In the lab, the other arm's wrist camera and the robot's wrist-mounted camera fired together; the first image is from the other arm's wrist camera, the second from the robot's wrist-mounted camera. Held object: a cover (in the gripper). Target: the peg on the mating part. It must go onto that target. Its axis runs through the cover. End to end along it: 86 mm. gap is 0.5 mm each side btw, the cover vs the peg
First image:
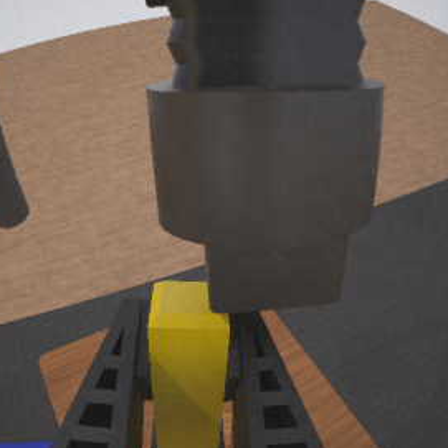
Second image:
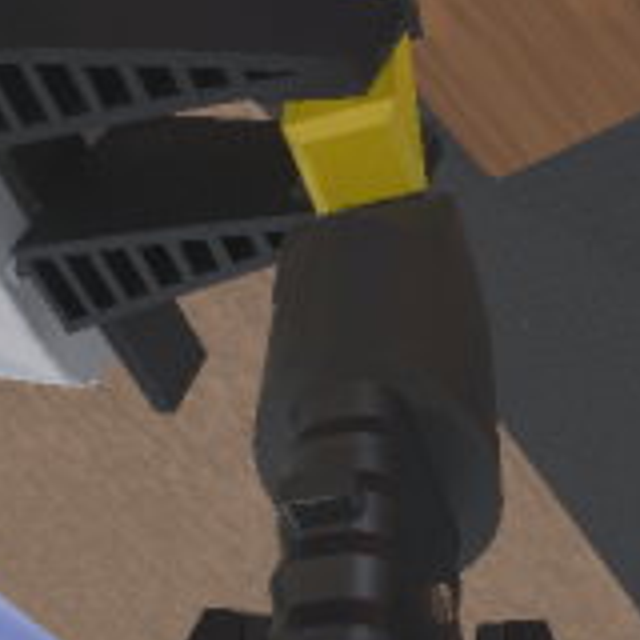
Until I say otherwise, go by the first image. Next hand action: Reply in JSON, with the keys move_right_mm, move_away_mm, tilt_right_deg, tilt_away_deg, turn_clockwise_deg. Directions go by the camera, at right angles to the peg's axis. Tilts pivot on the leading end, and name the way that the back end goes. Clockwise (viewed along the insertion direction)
{"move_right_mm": -14.6, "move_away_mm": -1.8, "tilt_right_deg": 4, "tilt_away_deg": 3, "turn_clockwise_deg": 1}
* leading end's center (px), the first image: (266, 272)
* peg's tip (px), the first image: (189, 296)
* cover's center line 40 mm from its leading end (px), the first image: (268, 54)
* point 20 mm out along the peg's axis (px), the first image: (190, 200)
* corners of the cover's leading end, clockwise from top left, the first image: (204, 246), (308, 239), (342, 303), (209, 315)
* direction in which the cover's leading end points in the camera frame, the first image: [0.05, 0.91, 0.42]
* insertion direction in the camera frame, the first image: [-0.02, 0.93, 0.38]
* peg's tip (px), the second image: (356, 167)
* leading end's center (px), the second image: (389, 277)
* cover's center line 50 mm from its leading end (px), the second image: (377, 597)
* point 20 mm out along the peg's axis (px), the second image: (358, 269)
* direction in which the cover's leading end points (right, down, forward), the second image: [0.02, -0.71, 0.71]
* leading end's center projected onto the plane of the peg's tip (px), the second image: (388, 250)
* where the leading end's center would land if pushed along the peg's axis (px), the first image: (263, 296)
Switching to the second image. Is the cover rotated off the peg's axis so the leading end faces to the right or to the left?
right
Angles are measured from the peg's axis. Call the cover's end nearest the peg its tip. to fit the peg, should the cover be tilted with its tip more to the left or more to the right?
left
